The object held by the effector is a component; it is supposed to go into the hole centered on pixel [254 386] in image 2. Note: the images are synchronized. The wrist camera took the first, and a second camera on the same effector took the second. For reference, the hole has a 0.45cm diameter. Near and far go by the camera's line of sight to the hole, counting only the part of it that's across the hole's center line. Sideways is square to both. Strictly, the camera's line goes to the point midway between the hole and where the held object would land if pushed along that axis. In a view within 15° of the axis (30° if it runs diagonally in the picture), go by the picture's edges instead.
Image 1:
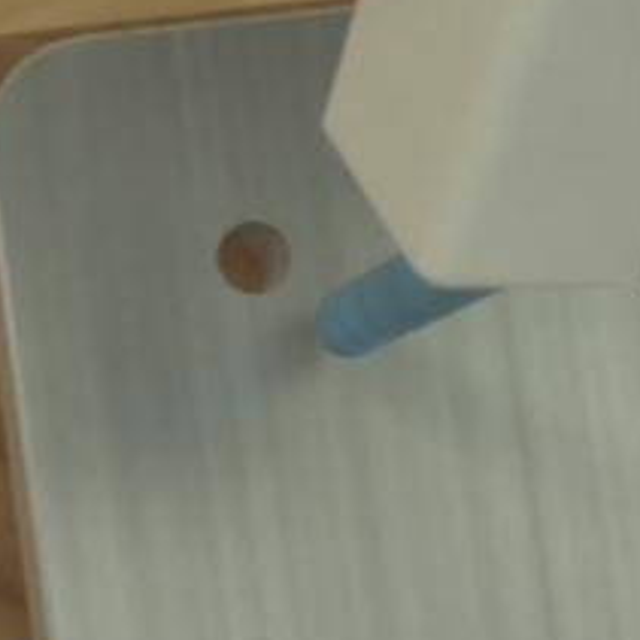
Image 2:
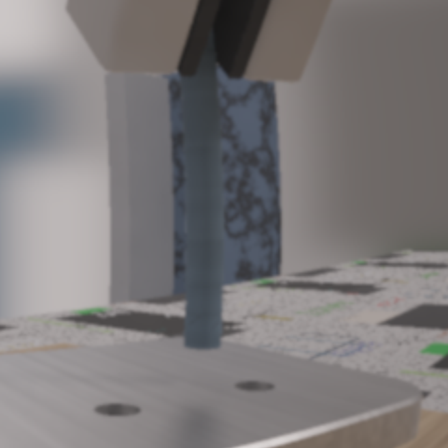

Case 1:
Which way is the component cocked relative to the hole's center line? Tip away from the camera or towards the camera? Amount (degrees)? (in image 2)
0°
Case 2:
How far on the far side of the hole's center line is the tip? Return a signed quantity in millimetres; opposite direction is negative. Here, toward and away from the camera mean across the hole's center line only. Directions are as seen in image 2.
2
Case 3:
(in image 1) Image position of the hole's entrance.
[254, 257]
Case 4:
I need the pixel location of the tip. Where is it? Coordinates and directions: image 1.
[348, 323]
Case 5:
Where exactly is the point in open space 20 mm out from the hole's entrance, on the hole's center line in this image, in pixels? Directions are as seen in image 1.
[402, 152]
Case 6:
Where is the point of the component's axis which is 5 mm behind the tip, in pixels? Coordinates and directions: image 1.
[385, 303]
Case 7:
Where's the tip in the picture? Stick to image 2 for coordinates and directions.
[202, 346]
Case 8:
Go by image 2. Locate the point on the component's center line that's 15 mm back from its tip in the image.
[204, 202]
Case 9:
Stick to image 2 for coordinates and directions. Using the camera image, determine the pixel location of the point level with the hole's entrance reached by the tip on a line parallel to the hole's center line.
[200, 380]
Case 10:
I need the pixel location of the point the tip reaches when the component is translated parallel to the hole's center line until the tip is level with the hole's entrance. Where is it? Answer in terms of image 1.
[322, 336]
